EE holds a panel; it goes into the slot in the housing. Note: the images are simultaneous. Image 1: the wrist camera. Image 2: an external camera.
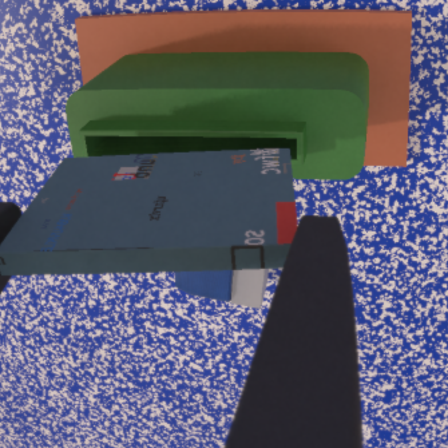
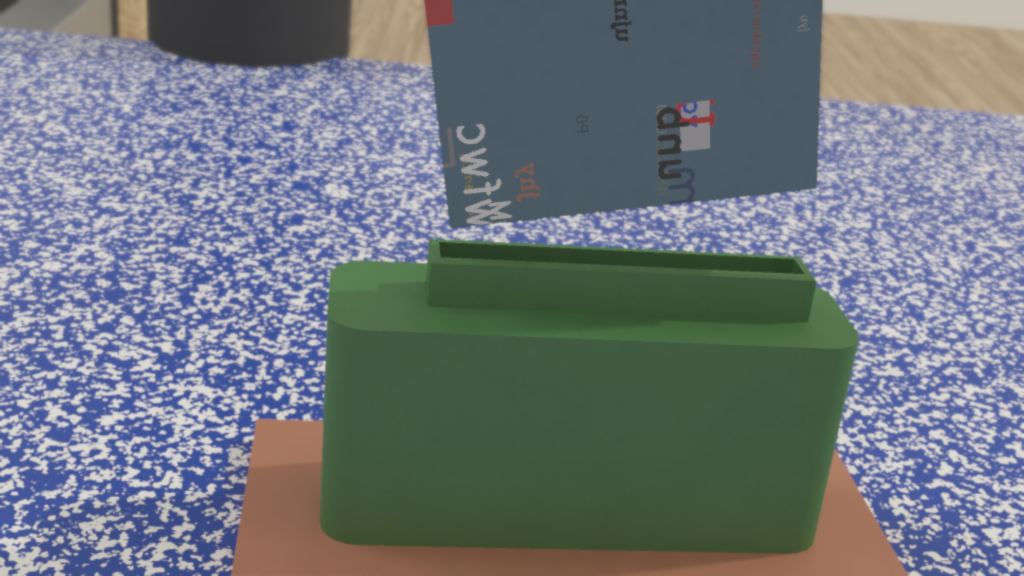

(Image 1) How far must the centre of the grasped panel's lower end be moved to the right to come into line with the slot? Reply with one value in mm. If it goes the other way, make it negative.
0.2
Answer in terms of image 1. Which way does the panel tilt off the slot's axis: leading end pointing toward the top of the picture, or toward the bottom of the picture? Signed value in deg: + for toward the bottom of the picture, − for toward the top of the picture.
3
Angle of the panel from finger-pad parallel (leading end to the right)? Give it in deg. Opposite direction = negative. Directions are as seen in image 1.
-10
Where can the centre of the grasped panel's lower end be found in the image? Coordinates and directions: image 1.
[175, 161]
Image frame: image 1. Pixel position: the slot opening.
[186, 147]
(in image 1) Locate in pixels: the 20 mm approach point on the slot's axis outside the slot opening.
[164, 177]
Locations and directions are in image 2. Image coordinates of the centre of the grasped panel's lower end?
[631, 202]
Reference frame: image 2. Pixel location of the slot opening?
[622, 258]
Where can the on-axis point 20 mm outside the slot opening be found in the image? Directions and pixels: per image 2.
[638, 145]
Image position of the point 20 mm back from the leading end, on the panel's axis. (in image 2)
[627, 87]
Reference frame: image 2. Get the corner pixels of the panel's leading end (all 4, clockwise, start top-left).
[448, 215], [808, 176], [817, 189], [449, 228]
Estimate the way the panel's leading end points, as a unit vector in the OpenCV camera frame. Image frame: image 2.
[0.08, 0.88, 0.47]
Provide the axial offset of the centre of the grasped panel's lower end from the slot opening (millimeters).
10.1
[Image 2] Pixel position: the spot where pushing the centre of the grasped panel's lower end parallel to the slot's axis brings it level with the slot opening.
[624, 258]
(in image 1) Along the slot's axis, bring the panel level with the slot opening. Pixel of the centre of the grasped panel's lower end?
[185, 147]
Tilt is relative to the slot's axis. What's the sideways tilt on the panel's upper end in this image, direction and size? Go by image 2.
Left, 9°
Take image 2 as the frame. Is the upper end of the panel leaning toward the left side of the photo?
Yes
